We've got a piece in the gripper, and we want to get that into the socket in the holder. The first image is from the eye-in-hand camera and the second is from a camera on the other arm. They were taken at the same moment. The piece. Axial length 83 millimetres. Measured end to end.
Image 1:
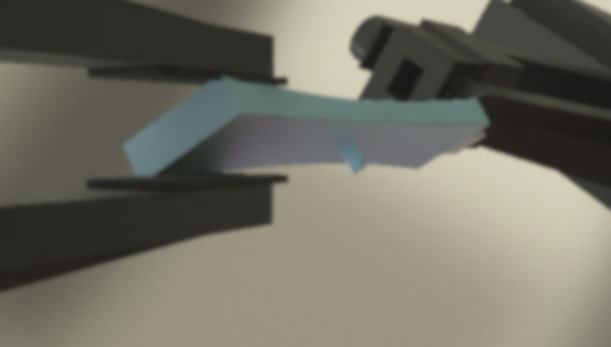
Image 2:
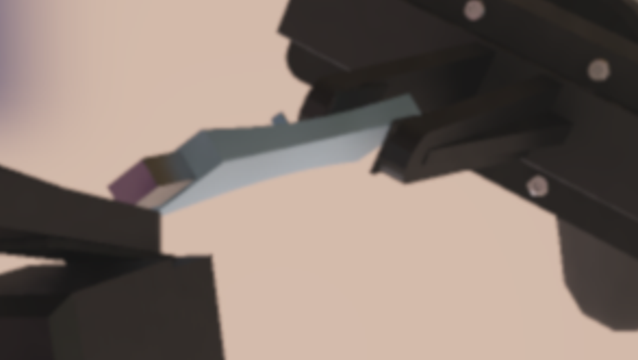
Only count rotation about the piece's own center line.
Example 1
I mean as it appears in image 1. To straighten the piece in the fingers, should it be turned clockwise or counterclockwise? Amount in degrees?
clockwise, 31°
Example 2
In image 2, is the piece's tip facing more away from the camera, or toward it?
toward
